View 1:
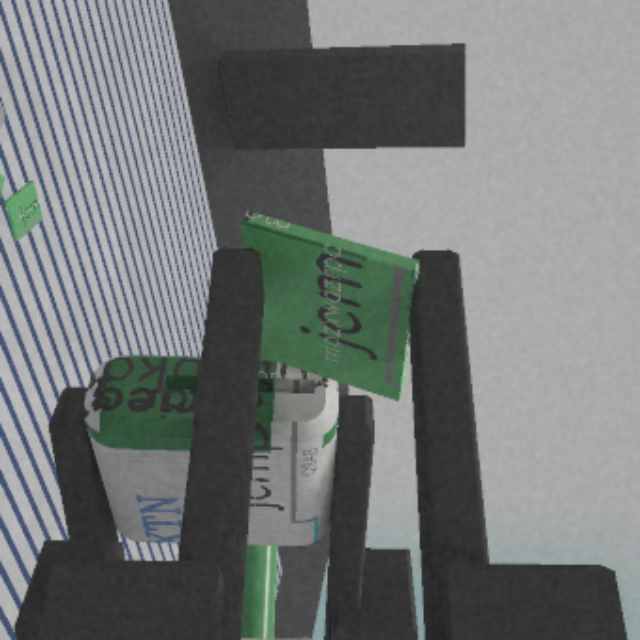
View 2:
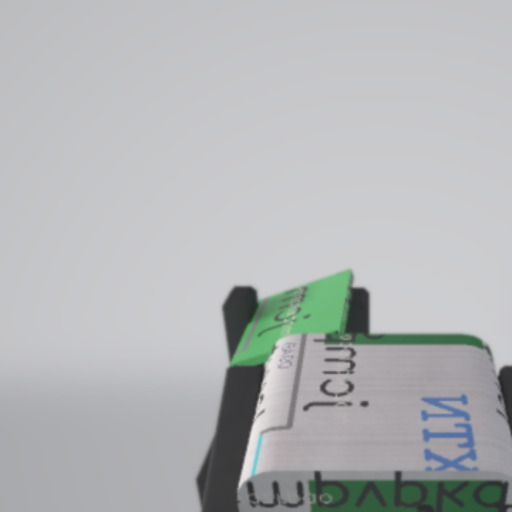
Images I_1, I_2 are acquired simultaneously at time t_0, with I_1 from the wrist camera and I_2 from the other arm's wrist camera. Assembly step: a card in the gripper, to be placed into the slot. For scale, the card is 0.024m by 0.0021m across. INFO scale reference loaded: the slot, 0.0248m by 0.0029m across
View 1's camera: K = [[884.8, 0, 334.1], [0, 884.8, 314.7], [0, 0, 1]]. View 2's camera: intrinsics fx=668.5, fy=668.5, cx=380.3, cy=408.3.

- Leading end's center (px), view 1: (329, 373)
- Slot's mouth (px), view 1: (239, 384)
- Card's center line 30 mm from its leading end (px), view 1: (328, 249)
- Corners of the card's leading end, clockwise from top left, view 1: (262, 345), (403, 391), (399, 402), (256, 355)
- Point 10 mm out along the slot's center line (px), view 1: (237, 345)
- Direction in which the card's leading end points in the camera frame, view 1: [0.00, 0.59, 0.81]
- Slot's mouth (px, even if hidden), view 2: (357, 360)
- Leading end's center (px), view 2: (285, 351)
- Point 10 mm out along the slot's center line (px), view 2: (358, 332)
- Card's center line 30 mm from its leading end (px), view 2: (305, 291)
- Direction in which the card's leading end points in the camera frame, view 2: [-0.04, 0.55, -0.84]
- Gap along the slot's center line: 6 mm
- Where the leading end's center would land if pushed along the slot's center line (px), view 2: (282, 370)
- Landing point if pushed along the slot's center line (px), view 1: (327, 397)
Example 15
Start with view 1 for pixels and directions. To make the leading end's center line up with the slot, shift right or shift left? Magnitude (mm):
Left, 14 mm
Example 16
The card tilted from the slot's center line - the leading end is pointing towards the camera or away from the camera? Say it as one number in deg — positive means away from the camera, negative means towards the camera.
+6
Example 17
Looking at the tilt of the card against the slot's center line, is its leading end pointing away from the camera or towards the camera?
Away
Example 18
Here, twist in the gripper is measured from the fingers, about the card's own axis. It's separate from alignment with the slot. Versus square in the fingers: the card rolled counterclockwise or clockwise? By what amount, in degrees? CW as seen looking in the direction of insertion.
Clockwise, 20°
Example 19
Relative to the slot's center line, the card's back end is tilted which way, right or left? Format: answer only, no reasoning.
Left
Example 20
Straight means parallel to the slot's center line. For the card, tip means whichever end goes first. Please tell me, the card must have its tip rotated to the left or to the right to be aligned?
To the left.
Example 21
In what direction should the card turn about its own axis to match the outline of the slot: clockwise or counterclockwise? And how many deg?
Counterclockwise, 20°
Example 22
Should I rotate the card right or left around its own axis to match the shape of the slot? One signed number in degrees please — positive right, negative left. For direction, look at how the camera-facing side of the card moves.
+20
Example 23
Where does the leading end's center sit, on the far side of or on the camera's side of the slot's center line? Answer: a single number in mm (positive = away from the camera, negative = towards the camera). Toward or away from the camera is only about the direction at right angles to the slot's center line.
-3
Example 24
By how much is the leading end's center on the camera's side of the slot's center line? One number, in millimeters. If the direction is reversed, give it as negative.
+3
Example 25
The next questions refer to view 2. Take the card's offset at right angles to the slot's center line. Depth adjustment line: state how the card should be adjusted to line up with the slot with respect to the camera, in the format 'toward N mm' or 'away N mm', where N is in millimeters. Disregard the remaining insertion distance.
toward 5 mm
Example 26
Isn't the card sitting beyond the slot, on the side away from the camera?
Yes
